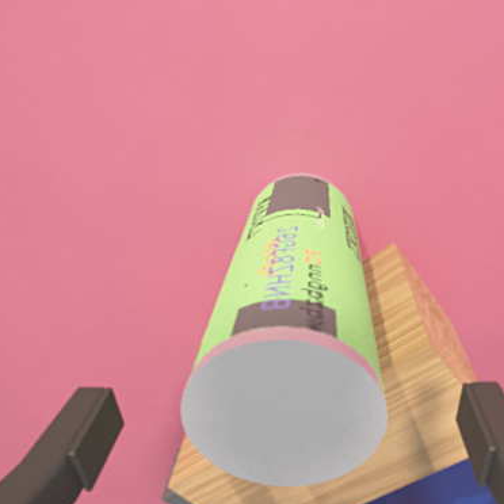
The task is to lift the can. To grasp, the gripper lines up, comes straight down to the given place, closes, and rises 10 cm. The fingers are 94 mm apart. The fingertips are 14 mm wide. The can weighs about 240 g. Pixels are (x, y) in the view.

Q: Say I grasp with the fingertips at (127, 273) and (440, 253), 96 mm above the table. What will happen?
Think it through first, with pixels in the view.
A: Way in: clear.
The fingers overlap it by 38 mm from their tips.
They meet a corner or a slope.
That's too steep for friction to hold.
Answer: It slips out as the fingers close.
